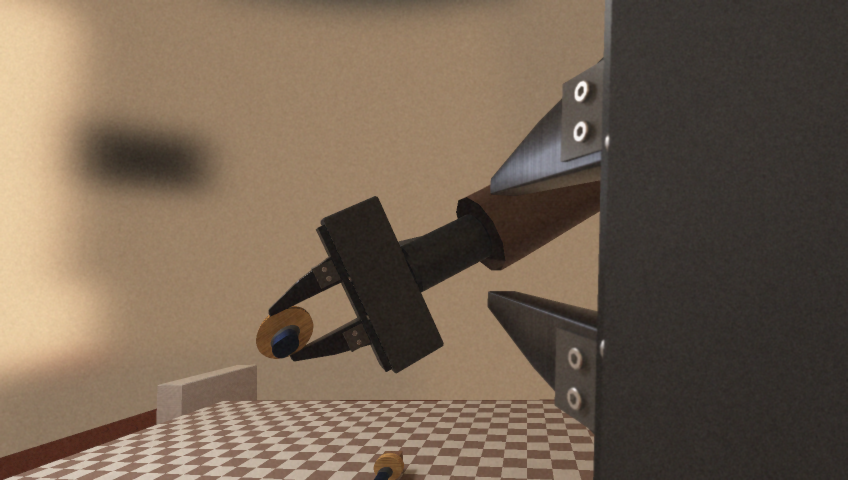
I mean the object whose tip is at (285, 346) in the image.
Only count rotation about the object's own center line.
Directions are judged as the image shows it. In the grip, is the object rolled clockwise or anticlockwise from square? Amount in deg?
8 deg anticlockwise
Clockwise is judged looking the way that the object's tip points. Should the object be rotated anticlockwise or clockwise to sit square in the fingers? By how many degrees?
8 deg anticlockwise
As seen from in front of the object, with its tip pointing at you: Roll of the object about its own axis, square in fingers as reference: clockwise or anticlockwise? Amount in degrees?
8 deg anticlockwise
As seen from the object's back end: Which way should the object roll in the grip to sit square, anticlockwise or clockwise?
Anticlockwise
